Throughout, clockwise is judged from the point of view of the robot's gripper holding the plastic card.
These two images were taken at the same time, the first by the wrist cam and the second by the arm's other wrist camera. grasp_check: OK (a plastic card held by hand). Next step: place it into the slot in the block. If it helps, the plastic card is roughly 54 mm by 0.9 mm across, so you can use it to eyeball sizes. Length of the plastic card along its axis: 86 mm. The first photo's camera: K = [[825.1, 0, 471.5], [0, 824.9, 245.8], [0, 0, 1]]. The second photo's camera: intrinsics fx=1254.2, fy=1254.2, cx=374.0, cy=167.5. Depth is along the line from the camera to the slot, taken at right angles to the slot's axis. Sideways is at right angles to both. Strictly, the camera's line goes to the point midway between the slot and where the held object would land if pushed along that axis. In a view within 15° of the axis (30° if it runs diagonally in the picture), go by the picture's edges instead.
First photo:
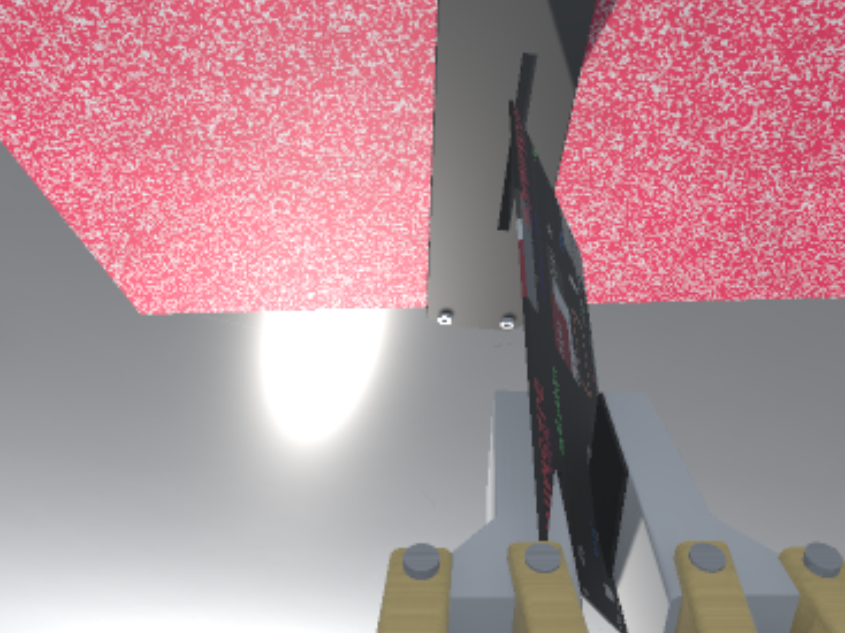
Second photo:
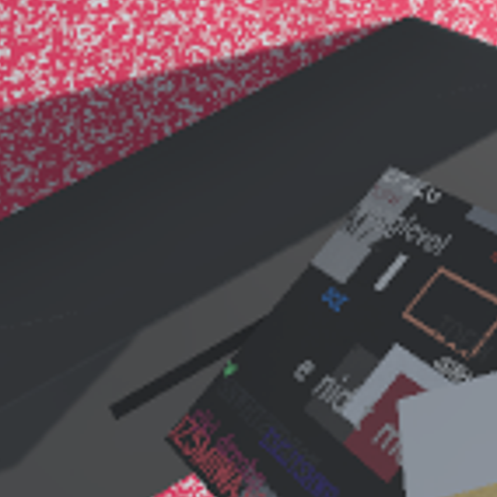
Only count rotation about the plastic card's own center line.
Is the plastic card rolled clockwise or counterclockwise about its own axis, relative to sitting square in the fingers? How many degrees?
counterclockwise, 24°
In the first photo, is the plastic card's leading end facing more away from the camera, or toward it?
away
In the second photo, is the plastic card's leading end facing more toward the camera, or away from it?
away
